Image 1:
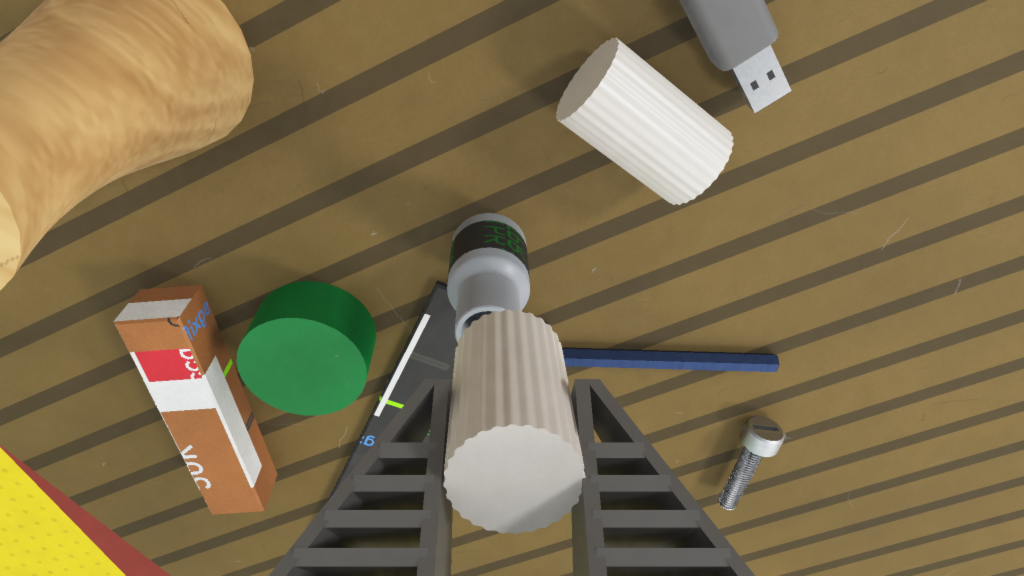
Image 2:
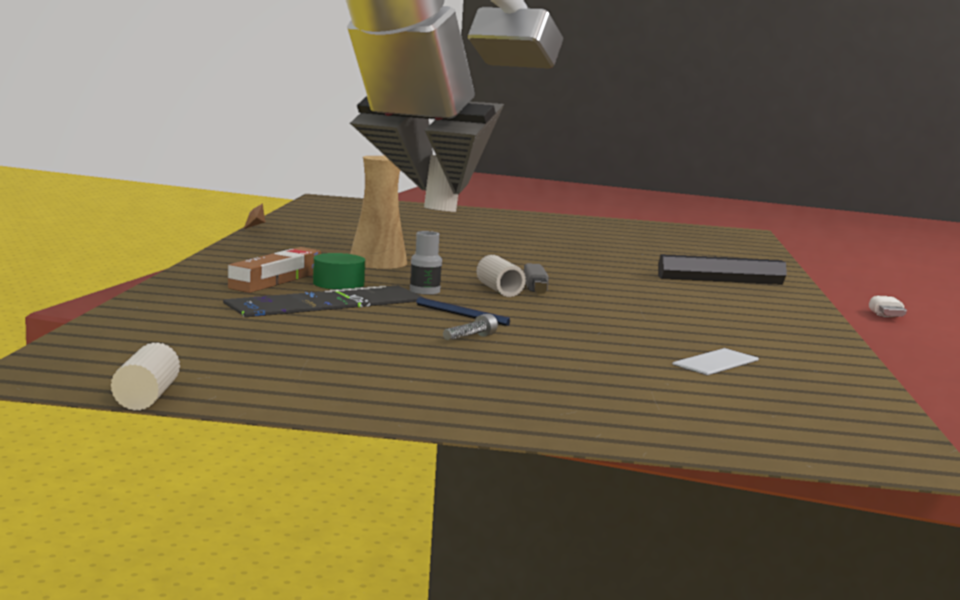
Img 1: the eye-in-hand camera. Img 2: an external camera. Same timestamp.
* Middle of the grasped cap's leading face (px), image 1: (508, 356)
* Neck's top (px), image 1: (488, 333)
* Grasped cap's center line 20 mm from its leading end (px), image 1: (512, 427)
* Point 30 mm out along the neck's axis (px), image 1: (487, 444)
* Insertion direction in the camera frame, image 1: [-0.02, -0.55, 0.83]
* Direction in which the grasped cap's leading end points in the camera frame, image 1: [-0.03, -0.44, 0.90]
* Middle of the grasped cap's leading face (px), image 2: (440, 209)
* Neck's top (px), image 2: (428, 233)
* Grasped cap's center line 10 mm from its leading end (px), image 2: (442, 192)
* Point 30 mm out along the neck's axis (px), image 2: (430, 183)
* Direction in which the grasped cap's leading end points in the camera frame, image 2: [-0.13, 0.98, 0.13]
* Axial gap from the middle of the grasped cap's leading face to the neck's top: 14 mm
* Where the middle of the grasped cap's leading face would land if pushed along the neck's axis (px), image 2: (438, 232)
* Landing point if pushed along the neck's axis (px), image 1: (507, 310)
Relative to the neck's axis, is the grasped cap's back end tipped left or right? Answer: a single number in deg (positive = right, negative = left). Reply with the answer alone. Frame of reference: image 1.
0
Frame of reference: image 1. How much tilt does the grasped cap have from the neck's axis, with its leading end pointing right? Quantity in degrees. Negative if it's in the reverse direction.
0
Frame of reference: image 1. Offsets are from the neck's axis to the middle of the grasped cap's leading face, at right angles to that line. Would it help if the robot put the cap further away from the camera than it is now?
Yes
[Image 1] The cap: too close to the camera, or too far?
Too close
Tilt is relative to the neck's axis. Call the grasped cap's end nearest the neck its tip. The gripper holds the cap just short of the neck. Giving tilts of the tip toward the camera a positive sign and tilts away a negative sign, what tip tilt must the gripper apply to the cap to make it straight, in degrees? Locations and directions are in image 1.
+7°
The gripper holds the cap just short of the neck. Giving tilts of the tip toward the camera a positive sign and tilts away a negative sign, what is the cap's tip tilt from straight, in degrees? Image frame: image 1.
-7°
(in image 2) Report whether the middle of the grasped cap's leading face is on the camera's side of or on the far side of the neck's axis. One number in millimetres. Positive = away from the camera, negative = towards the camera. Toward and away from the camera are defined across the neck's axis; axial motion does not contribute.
+3
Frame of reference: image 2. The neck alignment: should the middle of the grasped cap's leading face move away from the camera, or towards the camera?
Towards
